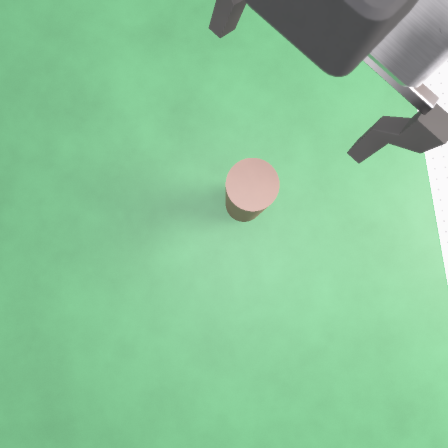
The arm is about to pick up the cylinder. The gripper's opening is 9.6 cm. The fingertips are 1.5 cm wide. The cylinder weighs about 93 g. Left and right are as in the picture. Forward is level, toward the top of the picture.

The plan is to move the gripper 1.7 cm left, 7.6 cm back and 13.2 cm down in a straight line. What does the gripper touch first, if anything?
The cylinder
